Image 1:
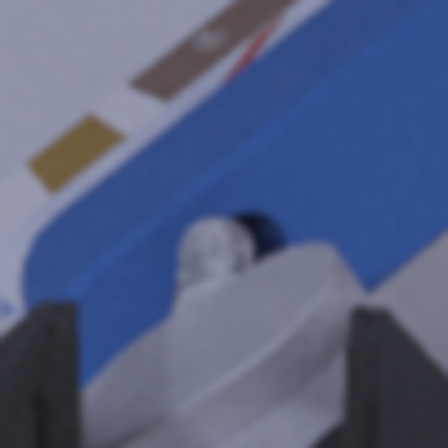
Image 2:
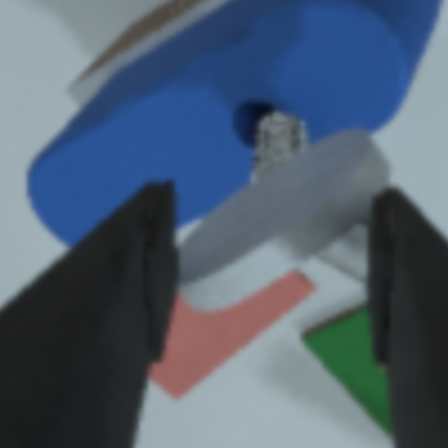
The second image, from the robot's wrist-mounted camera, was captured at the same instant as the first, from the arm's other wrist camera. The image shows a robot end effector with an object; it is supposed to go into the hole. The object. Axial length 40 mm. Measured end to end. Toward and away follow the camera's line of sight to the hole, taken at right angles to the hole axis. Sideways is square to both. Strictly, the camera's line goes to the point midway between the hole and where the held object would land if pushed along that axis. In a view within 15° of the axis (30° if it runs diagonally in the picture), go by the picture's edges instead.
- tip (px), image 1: (217,250)
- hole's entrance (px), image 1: (249,250)
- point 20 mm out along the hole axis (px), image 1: (302,289)
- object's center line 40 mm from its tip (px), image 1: (204,421)
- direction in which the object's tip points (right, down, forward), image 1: [-0.01, -0.43, 0.90]
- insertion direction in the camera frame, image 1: [-0.27, -0.26, 0.93]
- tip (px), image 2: (282,136)
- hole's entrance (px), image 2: (259,126)
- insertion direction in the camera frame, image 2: [0.26, -0.56, 0.79]
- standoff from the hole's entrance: 1.3 mm
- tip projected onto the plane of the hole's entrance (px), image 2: (284,132)
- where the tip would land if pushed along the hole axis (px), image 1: (214,248)
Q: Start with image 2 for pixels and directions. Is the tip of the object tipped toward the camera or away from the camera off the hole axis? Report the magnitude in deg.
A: away, 16°
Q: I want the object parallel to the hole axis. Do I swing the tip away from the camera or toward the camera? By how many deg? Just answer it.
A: toward, 16°
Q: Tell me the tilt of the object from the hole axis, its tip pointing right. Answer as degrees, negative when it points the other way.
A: -9
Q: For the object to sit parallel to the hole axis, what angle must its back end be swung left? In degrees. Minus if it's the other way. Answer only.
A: 9
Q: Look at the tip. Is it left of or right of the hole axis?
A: right
